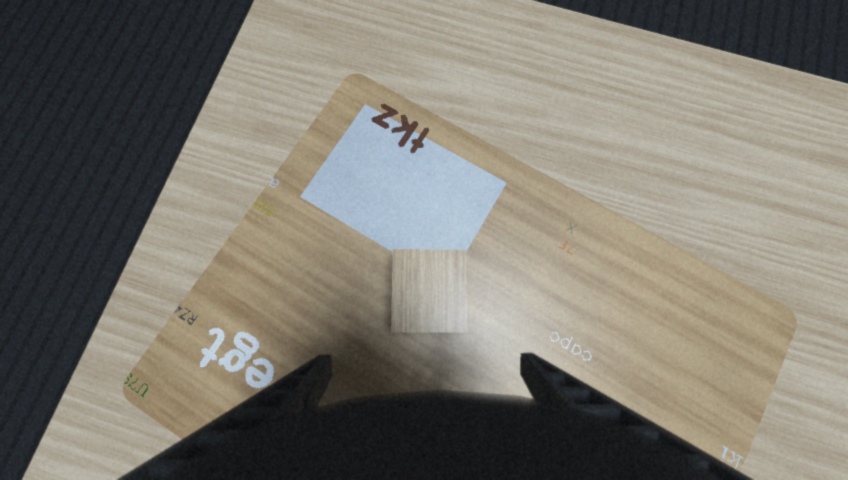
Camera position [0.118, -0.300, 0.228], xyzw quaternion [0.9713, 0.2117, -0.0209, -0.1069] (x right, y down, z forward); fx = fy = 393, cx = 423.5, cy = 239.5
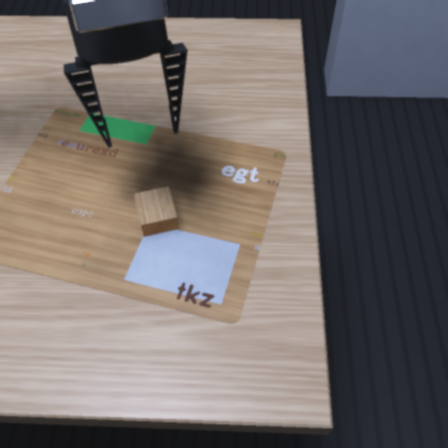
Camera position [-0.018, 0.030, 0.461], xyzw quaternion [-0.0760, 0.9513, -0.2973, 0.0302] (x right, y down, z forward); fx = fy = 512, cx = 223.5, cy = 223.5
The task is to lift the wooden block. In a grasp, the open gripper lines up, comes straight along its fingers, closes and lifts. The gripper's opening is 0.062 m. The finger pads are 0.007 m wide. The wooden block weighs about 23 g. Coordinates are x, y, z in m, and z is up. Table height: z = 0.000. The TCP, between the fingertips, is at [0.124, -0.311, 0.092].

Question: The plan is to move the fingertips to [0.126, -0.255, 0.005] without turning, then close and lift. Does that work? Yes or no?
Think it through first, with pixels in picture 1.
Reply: Open fingertips: [414, 260] and [522, 260]
Their height above the table: 0.005 m
Way in: a finger hits the wooden block at [408, 274].
Answer: No
